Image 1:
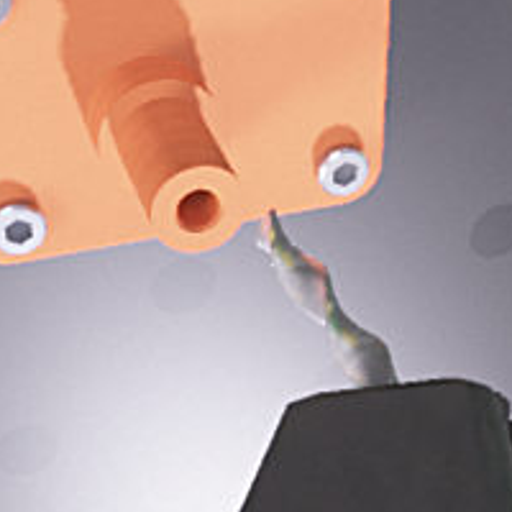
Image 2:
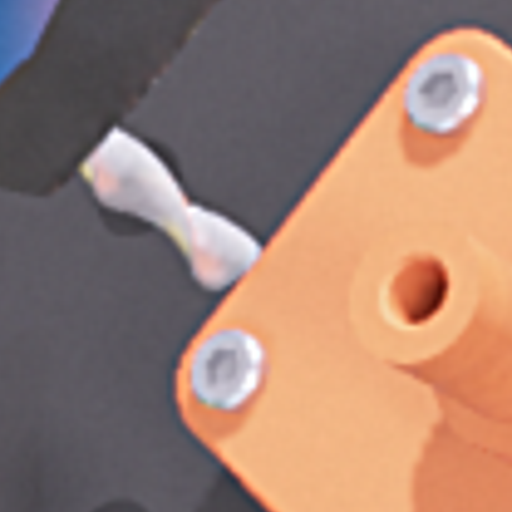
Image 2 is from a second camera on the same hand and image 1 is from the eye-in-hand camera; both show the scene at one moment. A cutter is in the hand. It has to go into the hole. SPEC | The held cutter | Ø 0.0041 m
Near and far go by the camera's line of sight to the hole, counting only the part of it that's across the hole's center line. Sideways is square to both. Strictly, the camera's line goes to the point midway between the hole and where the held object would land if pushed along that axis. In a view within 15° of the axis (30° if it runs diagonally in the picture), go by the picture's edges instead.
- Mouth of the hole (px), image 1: [199, 210]
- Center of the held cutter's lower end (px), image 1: [266, 227]
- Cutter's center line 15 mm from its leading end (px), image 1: [346, 333]
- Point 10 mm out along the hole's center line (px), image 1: [228, 266]
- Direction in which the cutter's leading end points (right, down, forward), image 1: [-0.48, -0.67, 0.57]
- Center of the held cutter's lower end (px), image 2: [232, 268]
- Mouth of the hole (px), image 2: [413, 290]
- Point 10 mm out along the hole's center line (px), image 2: [331, 240]
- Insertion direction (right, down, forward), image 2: [0.61, 0.34, 0.71]
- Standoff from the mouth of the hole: 12.1 mm
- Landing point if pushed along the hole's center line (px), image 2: [336, 326]
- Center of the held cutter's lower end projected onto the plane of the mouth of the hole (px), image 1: [227, 159]
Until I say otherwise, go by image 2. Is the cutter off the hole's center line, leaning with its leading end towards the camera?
Yes
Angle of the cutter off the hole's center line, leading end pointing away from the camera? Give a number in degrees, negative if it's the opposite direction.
-7
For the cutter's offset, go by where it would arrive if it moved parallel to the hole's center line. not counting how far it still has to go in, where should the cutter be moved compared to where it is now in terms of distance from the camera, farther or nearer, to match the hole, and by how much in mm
nearer, 3.9 mm
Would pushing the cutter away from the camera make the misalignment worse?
Yes
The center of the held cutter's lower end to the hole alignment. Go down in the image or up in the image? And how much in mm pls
Up, 4.5 mm
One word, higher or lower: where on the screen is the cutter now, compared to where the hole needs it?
lower
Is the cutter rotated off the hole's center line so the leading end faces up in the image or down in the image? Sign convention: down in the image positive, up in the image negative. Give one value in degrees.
8
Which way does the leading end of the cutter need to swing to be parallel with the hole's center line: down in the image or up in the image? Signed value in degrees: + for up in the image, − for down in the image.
8
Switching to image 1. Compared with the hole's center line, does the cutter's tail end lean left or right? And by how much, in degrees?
Right, 5 degrees
